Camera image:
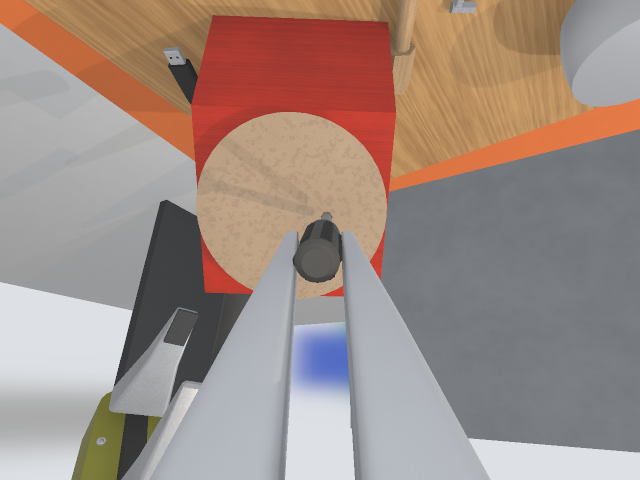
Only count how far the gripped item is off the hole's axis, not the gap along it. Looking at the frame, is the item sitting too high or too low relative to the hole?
Too high
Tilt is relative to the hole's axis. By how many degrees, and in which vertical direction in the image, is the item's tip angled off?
3° down
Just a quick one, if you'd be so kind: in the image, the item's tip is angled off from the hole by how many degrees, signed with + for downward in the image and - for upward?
+3°
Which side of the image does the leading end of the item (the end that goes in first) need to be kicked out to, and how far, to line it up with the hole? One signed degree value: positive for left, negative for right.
3°
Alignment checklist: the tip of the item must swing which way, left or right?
left
